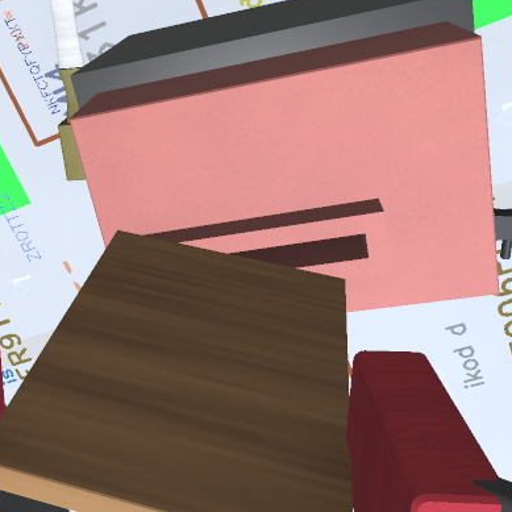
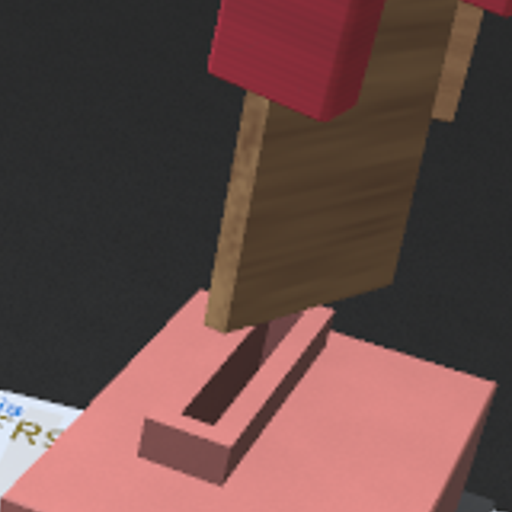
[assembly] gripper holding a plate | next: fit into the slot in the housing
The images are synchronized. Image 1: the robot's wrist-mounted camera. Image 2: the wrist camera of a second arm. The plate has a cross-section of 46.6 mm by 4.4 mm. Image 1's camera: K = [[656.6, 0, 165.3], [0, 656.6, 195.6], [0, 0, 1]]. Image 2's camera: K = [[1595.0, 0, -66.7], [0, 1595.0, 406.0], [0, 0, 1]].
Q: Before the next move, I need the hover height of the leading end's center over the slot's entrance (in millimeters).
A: 11

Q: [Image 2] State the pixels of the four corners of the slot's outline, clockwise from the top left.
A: (274, 302), (305, 312), (214, 426), (179, 414)

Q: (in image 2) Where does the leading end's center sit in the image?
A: (302, 304)

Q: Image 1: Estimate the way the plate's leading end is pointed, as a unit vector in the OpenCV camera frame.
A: [0.22, -0.42, 0.88]

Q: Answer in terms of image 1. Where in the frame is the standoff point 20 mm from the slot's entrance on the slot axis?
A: (253, 308)

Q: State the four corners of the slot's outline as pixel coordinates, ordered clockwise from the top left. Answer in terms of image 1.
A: (147, 265), (365, 233), (368, 258), (152, 287)

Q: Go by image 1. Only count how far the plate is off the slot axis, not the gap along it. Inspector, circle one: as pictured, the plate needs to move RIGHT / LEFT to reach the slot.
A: Right

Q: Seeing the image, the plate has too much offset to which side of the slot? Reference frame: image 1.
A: The left

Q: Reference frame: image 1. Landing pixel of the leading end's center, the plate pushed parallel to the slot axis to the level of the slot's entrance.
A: (229, 239)

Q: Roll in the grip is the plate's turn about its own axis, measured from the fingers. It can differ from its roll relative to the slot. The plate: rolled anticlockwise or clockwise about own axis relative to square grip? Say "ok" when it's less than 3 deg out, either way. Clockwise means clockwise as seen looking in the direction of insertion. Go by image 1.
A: Clockwise

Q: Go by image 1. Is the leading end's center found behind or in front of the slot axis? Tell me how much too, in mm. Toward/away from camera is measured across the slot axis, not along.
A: 5 mm in front

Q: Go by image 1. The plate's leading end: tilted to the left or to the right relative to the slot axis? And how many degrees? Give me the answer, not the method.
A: 4.8 deg right

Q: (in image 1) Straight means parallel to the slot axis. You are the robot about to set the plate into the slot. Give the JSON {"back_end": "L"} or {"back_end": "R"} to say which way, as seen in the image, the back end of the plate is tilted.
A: {"back_end": "L"}

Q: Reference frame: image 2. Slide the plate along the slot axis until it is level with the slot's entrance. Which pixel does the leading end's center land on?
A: (288, 360)

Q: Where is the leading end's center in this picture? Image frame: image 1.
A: (226, 262)

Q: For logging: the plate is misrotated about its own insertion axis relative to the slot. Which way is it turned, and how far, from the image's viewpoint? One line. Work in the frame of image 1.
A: clockwise 20.4 degrees

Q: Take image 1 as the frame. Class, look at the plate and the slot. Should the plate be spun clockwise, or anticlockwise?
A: anticlockwise

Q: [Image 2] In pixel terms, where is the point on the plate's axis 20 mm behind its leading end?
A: (326, 190)

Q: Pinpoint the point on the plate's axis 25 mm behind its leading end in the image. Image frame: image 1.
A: (205, 336)

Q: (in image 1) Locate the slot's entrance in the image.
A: (254, 261)

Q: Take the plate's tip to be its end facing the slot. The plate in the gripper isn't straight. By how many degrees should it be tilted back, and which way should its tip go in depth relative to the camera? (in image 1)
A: 4.2°, tip away from the camera

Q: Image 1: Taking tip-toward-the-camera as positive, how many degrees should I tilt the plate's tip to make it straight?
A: -4.2 degrees

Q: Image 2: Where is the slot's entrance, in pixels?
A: (246, 359)

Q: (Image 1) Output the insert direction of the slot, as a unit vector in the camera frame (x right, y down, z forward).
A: [0.14, -0.36, 0.92]

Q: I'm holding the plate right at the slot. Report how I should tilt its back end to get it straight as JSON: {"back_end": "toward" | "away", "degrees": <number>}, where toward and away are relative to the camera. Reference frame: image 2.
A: {"back_end": "toward", "degrees": 6.1}

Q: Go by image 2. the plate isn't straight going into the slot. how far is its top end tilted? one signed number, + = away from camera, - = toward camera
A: +6.1°
